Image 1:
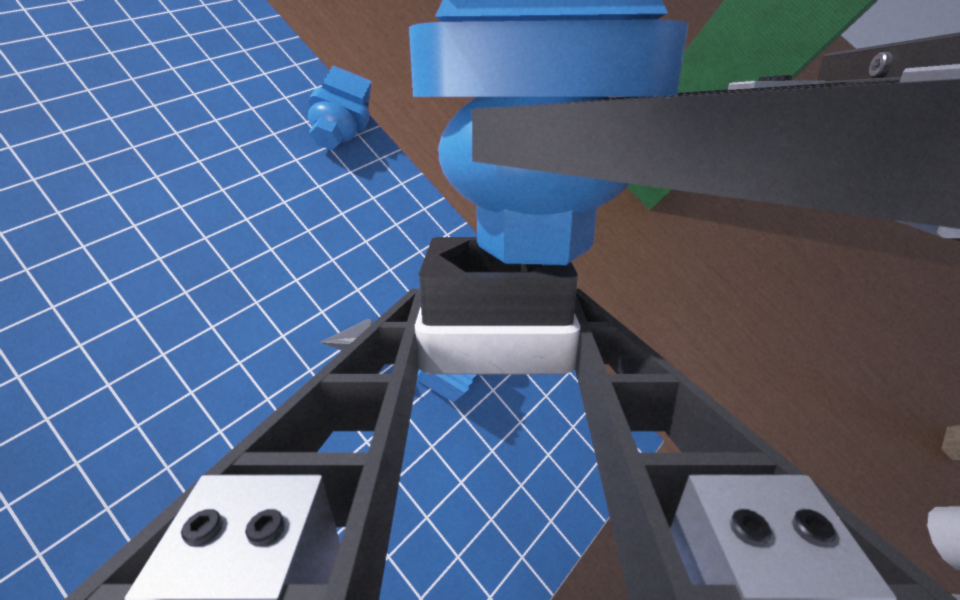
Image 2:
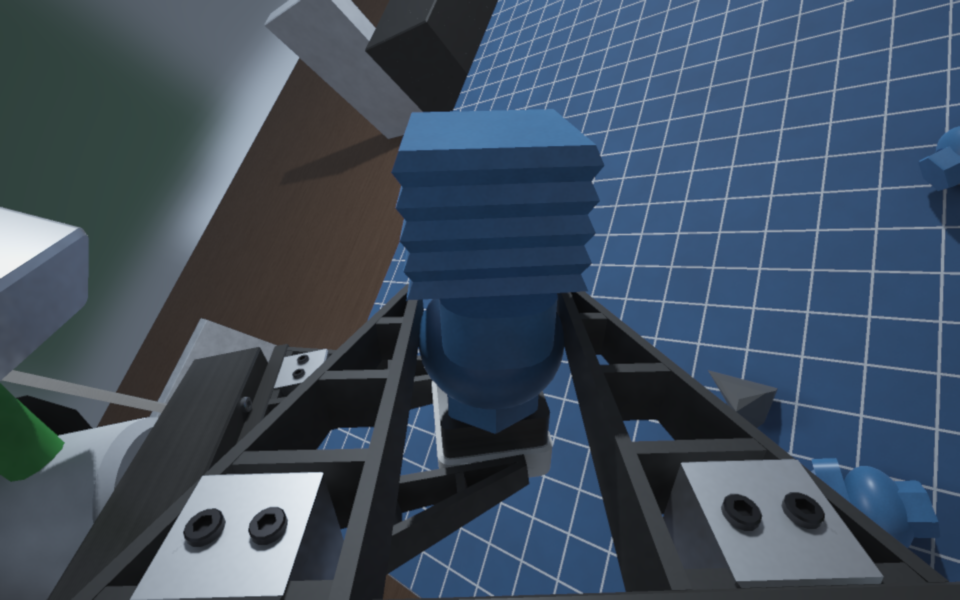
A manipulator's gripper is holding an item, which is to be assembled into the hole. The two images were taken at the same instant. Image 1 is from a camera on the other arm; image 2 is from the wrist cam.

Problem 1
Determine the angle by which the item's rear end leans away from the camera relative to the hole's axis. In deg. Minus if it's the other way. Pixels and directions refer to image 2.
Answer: 0
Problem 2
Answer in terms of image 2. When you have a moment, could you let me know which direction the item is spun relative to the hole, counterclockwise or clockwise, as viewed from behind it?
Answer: Clockwise
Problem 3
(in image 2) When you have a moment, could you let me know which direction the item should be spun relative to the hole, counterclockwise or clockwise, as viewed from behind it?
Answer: Counterclockwise
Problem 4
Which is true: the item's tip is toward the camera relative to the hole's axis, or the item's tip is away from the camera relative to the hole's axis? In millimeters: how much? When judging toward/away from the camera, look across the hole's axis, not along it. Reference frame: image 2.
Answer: toward, 9.0 mm
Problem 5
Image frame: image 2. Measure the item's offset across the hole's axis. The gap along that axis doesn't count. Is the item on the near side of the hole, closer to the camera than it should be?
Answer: Yes
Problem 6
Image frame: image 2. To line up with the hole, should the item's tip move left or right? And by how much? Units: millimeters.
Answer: left, 1.0 mm
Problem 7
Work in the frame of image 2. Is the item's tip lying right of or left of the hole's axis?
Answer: right
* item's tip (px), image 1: (534, 248)
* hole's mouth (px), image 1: (496, 254)
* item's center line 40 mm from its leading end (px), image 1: (543, 61)
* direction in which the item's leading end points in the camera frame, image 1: [0.00, 0.92, 0.40]
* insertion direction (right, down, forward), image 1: [0.00, 0.92, 0.40]
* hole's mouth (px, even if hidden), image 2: (487, 380)
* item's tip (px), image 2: (491, 397)
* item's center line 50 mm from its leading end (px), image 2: (490, 235)
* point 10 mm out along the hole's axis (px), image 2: (487, 354)
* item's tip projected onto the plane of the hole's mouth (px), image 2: (491, 401)
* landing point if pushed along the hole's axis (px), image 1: (534, 255)
